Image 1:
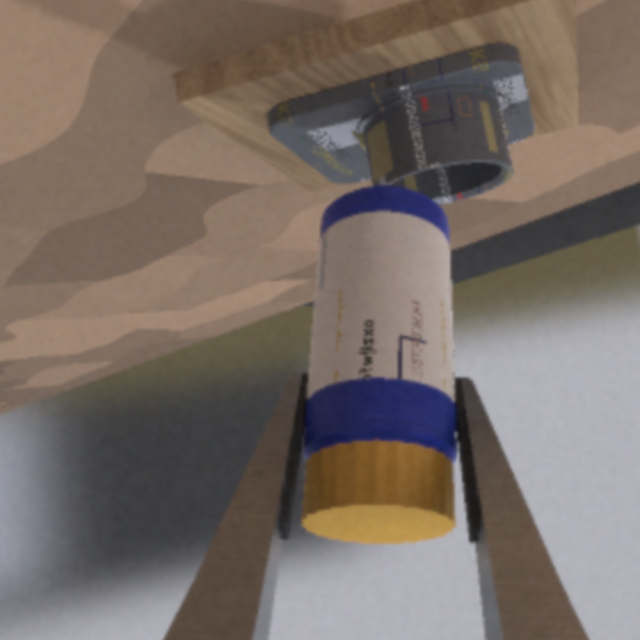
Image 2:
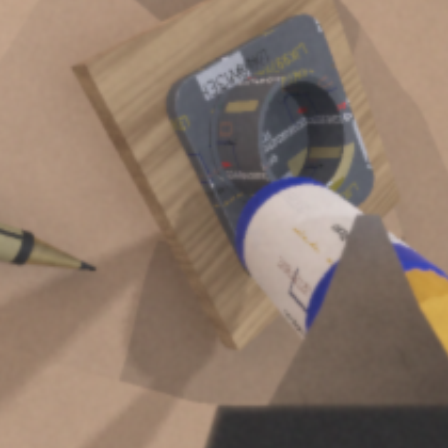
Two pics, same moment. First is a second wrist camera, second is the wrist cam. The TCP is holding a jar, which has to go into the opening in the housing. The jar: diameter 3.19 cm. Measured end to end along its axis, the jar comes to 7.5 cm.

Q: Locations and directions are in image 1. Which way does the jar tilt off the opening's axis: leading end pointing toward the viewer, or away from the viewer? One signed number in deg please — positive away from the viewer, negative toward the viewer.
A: 23

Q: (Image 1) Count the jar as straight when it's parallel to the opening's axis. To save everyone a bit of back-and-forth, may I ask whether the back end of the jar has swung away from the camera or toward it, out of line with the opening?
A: Toward

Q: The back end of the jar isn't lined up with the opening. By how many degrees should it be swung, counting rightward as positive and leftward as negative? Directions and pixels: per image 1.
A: +8°

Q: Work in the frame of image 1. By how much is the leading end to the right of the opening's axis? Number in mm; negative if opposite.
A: -17.5

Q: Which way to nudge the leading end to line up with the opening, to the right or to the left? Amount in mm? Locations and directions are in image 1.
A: right, 17.5 mm

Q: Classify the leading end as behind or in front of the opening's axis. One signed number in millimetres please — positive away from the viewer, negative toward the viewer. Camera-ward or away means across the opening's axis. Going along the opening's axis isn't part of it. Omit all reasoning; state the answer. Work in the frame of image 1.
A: -29.2

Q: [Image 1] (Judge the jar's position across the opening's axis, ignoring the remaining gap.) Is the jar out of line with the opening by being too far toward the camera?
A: Yes

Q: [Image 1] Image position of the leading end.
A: (384, 220)

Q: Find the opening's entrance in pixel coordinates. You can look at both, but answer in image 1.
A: (443, 186)

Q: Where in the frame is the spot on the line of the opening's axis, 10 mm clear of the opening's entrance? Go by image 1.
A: (450, 218)

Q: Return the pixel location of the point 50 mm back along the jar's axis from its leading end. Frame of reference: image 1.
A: (381, 406)

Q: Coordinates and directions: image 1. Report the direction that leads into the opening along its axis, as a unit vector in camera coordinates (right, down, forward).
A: [-0.17, -0.97, 0.18]

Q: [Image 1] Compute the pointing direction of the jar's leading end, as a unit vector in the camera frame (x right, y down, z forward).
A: [0.01, -0.84, 0.54]

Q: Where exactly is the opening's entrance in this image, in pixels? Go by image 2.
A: (309, 137)

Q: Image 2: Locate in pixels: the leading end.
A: (288, 229)

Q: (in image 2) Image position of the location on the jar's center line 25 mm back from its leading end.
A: (324, 264)

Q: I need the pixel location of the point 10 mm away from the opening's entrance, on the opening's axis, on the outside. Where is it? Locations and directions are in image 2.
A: (332, 137)

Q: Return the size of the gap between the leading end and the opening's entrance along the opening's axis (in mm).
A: 14.3 mm

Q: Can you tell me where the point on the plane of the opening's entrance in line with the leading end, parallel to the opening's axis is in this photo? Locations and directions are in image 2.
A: (255, 226)

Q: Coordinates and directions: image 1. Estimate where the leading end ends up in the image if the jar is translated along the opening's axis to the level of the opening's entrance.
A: (375, 166)
